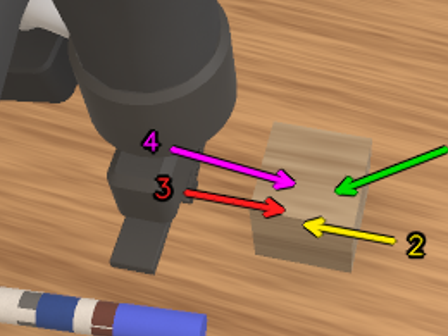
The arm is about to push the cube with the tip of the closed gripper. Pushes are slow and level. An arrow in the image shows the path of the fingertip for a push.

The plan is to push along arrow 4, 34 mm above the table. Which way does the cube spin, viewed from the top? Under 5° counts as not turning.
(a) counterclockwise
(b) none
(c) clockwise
b
